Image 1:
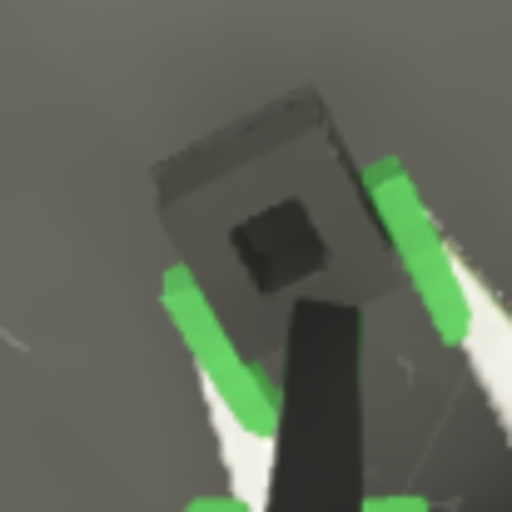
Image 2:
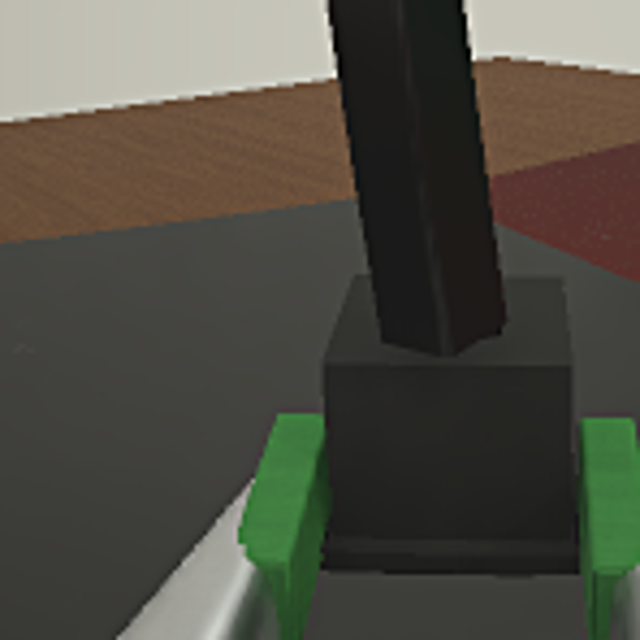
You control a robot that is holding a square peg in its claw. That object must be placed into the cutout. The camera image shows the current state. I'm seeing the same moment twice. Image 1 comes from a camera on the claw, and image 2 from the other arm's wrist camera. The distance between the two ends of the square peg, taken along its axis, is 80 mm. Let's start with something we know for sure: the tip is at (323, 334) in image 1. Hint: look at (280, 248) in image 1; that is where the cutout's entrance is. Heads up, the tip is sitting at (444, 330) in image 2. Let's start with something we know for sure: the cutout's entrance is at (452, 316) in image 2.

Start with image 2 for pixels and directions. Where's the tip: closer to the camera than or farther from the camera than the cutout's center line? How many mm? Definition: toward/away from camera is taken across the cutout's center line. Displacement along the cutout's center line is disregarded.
12.7 mm closer
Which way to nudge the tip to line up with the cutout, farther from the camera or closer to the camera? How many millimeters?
12.7 mm farther
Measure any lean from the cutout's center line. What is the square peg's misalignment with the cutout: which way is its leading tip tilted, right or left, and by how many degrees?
Right, 7 degrees
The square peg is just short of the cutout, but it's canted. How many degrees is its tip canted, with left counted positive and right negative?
-7°
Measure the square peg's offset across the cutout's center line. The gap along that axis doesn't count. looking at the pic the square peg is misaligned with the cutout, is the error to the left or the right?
to the left
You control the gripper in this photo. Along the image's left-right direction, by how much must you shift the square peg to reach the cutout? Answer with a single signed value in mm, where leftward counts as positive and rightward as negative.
-0.9 mm
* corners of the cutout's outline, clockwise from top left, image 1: (226, 232), (297, 195), (333, 264), (263, 300)
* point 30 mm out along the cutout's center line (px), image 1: (292, 319)
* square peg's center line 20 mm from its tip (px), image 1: (319, 398)
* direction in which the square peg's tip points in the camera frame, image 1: [0.02, -0.24, 0.97]
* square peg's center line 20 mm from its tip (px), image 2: (415, 140)
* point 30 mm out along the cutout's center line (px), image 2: (449, 51)
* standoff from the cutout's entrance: 3.8 mm
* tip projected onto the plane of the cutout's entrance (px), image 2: (445, 364)
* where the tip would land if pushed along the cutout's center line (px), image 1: (321, 325)
